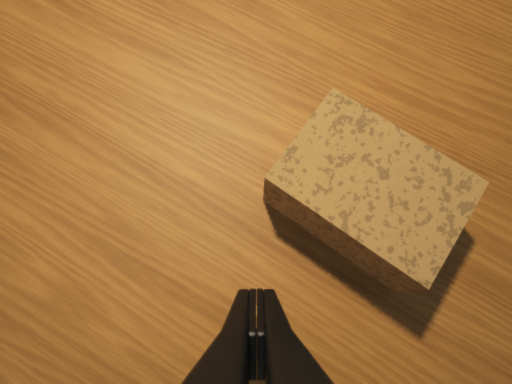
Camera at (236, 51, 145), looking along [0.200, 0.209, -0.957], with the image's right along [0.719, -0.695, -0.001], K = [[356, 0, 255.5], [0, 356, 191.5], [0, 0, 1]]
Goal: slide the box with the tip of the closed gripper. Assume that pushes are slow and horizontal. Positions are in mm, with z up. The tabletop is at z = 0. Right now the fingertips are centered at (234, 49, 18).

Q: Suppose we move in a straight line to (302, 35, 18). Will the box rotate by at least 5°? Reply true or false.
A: true

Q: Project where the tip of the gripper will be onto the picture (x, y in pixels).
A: (413, 202)

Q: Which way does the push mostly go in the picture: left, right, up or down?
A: right

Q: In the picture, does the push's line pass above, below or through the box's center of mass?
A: Below it

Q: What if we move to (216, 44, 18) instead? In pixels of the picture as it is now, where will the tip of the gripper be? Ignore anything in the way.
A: (224, 360)
